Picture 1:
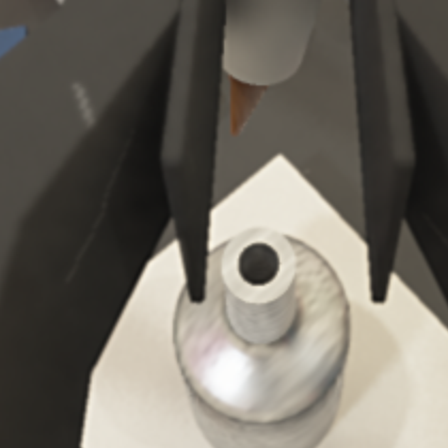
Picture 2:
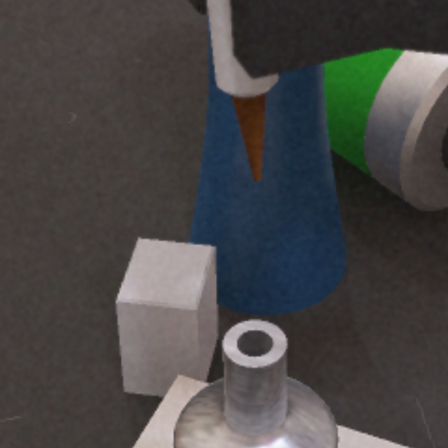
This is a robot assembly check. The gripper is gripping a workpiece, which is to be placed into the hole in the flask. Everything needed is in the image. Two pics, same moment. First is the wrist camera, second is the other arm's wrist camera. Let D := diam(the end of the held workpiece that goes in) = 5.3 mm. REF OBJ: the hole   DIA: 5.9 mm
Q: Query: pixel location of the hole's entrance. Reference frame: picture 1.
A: (258, 263)
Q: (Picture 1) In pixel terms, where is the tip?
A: (235, 132)
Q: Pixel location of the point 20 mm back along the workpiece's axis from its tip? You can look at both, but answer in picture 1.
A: (264, 21)
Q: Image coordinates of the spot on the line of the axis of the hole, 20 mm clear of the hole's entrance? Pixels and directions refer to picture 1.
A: (254, 197)
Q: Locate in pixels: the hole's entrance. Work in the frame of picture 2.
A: (255, 343)
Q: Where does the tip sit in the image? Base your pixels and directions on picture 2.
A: (257, 179)
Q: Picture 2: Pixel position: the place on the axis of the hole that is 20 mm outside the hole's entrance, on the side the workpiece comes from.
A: (254, 250)
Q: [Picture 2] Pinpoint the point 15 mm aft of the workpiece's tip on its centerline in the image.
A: (248, 87)
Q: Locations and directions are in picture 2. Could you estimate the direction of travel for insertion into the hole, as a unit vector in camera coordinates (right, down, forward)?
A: [-0.01, 0.82, 0.57]
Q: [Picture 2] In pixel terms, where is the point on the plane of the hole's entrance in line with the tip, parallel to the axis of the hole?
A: (258, 350)
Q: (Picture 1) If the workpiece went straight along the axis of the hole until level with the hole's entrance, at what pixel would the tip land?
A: (246, 262)
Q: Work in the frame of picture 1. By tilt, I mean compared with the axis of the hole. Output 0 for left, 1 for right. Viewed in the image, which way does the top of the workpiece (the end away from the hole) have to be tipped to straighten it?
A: 0
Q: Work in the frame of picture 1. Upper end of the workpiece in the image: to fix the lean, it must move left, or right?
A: left
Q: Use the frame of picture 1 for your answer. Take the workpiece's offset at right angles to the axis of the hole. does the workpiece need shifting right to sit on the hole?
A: yes
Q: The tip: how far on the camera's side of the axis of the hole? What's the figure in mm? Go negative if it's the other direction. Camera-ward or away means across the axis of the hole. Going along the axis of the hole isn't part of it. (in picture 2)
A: 1.6
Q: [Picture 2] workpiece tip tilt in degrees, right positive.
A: 5
